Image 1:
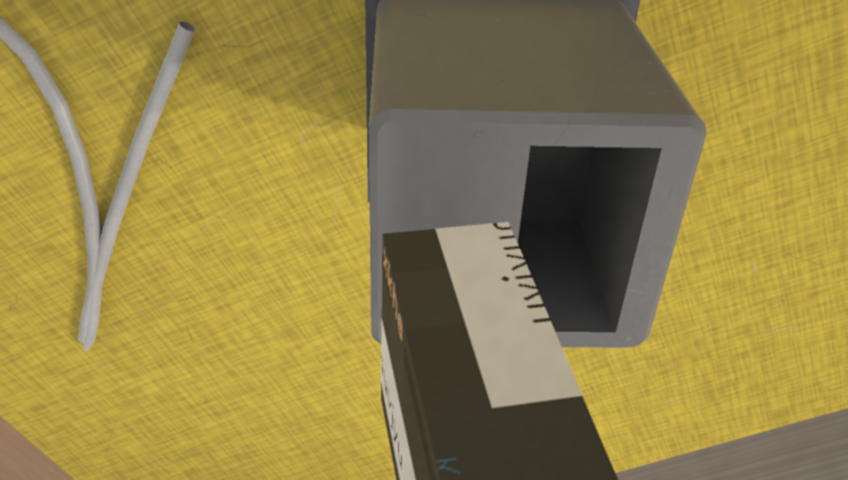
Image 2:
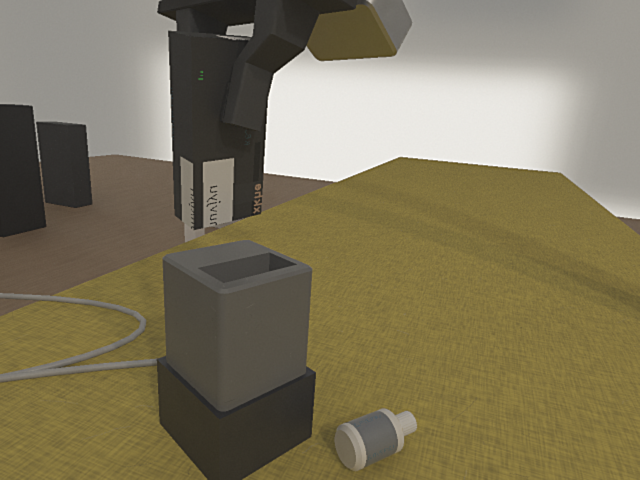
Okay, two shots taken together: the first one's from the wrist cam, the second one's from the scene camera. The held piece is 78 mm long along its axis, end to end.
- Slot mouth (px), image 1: (577, 247)
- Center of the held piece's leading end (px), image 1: (438, 318)
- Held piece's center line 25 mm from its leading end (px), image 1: (478, 456)
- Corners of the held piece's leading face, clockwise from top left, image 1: (382, 233), (508, 221), (483, 385), (380, 398)
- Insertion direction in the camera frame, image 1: [-0.03, -0.60, 0.80]
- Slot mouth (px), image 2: (248, 266)
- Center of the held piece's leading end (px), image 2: (219, 214)
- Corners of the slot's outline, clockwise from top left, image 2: (197, 267), (269, 252), (297, 264), (223, 283)
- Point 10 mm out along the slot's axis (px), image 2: (249, 245)
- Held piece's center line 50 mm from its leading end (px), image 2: (220, 108)
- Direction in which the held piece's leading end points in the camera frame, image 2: [-0.12, 0.88, 0.46]
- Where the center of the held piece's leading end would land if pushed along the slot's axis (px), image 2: (219, 251)
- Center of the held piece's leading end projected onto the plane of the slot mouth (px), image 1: (434, 246)
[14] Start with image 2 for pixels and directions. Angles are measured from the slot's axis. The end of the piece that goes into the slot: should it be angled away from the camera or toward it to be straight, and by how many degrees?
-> Toward the camera, 11°
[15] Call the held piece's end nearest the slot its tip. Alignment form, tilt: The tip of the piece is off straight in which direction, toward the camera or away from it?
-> The tip is off straight by 11° away from the camera.
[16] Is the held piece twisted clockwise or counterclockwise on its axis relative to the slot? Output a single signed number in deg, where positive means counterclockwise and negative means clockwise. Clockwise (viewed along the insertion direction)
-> 0
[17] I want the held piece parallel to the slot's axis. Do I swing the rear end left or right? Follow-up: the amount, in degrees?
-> Left, 1°
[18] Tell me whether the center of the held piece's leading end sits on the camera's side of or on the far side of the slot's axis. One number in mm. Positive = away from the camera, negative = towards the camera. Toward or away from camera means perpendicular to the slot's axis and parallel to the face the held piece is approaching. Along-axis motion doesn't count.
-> 20.7
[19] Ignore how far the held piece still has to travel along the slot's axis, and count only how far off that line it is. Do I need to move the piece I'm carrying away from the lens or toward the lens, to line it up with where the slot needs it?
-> I need to move it toward the lens.
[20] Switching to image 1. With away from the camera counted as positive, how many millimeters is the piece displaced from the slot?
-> -5.9 mm
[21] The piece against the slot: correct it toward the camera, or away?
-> away
